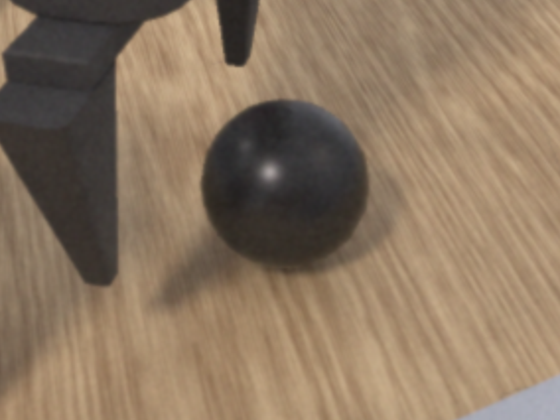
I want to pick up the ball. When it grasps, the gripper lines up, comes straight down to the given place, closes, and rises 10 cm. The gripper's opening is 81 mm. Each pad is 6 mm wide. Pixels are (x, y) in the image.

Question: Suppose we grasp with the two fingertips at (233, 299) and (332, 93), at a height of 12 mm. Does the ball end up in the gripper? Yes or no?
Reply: Yes
